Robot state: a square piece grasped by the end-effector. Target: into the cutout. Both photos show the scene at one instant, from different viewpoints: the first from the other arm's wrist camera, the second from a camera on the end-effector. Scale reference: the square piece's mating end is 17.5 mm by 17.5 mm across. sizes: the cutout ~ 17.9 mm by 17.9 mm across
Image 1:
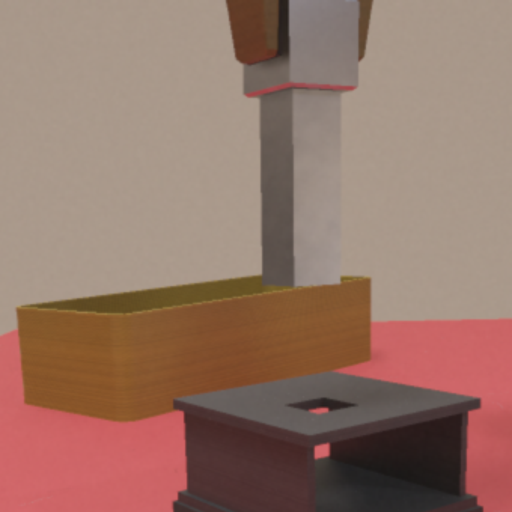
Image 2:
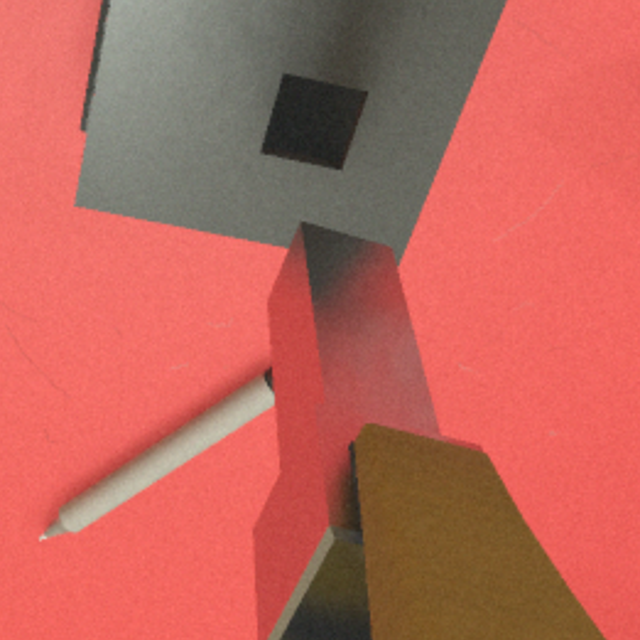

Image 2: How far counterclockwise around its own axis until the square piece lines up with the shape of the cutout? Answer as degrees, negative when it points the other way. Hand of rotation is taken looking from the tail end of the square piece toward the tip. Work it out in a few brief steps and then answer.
Across its tip, its midline runs from (283, 261) to (372, 287)
Matched to the cutout, that would run from (282, 264) to (374, 284)
So it's rolled about 5° clockwise
Final answer: 5
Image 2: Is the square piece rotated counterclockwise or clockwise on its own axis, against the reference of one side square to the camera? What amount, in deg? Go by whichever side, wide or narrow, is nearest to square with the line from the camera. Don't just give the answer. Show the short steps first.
Across its tip, its midline runs from (283, 261) to (372, 287)
Square to the camera, that would run from (281, 283) to (376, 266)
So it's rolled about 30° clockwise
Final answer: 30 deg clockwise
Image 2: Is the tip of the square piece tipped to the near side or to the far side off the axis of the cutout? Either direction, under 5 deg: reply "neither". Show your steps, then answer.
If it were straight, the square piece would be seen about 34° from end-on
It's seen about 32° from end-on
Its tail end leans 34 - 32 = 2° to the near side, so its tip points to the far side
Final answer: neither
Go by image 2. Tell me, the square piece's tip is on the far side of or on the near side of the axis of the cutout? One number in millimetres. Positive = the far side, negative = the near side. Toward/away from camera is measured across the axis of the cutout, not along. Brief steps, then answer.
Image 2: tip at (328, 274), cutout at (313, 123)
Image 1: tip at (300, 284), cutout at (321, 405)
Let g be the gap along the axis, d the offset away from image 2's camera, and s the offset to the right in image 2
s ≈ -2.5 mm
In image 2 it looks 26.6 mm out along the axis: 0.45 g + 0.9 d + 0.01 s = 26.6
In image 1 it looks 37.8 mm out along the axis: 0.98 g - 0.2 d - 0.08 s = 37.8
Solving: g = 40.3 mm, d = 9.4 mm
Final answer: 9.4
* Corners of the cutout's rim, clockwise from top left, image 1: (283, 405), (323, 397), (360, 405), (318, 413)
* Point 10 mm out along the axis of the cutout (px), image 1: (321, 375)
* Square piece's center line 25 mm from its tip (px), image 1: (300, 201)
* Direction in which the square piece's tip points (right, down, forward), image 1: [0.03, 0.98, 0.22]
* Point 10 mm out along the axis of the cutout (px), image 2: (318, 146)
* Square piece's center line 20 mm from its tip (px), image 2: (338, 337)
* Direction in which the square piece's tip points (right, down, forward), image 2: [0.00, -0.61, 0.79]
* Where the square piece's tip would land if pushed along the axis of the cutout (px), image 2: (309, 167)
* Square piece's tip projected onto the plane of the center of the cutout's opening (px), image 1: (302, 410)
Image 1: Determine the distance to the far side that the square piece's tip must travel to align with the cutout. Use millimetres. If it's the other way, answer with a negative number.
7.9
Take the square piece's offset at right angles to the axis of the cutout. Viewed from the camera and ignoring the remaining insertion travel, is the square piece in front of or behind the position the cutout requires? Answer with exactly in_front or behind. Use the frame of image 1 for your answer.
in_front
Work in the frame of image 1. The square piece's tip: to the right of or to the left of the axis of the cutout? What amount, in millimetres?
6.1 mm left
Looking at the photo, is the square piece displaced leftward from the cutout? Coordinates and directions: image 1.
Yes
